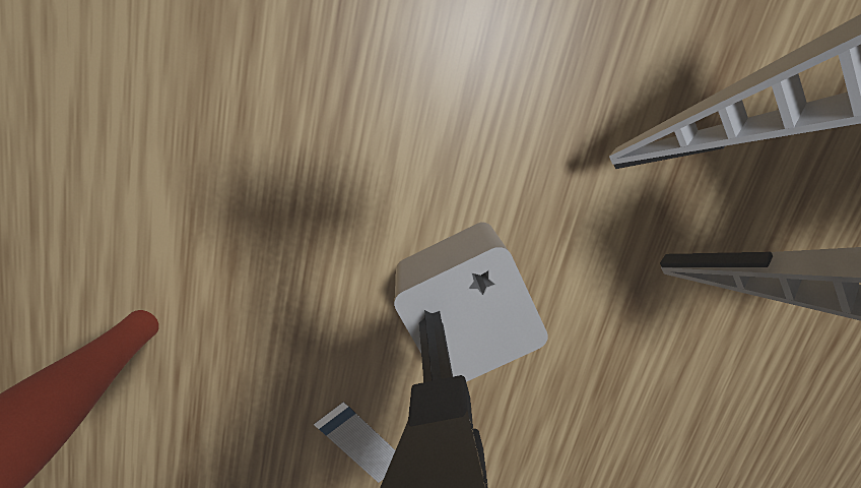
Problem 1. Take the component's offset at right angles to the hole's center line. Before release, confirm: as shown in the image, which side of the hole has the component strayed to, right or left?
Left

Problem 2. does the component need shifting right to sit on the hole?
yes

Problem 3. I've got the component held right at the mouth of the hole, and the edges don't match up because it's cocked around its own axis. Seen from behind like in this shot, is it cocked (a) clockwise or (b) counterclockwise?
a

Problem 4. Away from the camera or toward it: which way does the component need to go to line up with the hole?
toward

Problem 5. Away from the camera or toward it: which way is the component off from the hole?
away
